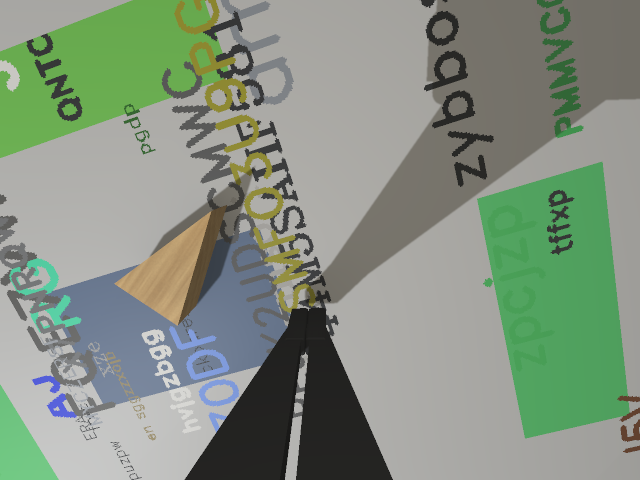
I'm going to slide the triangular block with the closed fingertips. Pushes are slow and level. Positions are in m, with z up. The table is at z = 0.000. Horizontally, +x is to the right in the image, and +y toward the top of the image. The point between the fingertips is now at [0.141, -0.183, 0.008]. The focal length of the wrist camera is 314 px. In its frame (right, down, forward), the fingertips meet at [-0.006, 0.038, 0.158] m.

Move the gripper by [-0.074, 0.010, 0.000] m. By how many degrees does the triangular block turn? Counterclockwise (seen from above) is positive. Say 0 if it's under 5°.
-47
